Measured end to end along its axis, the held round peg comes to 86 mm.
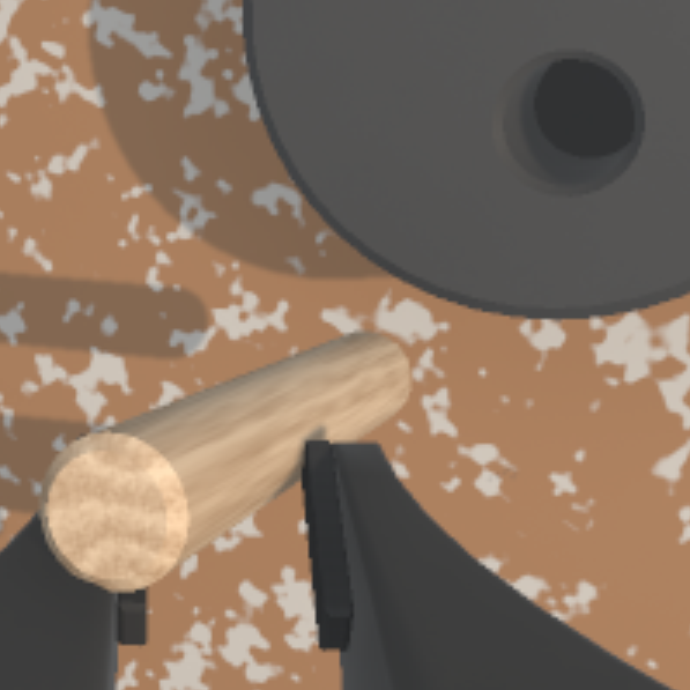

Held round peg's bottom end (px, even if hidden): [366, 376]
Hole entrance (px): [566, 123]
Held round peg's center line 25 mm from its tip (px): [317, 402]
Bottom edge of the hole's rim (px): [562, 186]
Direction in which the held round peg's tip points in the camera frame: [0.38, -0.07, 0.92]
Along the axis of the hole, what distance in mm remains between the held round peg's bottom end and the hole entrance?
Unclear when looking along the axis: about 0 to 9 mm. A look from the side would help.
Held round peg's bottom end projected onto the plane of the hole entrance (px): [368, 374]
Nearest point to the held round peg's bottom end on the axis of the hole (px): [565, 124]
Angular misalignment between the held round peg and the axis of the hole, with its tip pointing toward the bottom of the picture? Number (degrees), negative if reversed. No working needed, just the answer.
8
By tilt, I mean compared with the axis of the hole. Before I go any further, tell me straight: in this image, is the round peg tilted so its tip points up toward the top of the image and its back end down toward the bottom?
No
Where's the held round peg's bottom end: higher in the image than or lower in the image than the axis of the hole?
Lower
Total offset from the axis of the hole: 40.0 mm
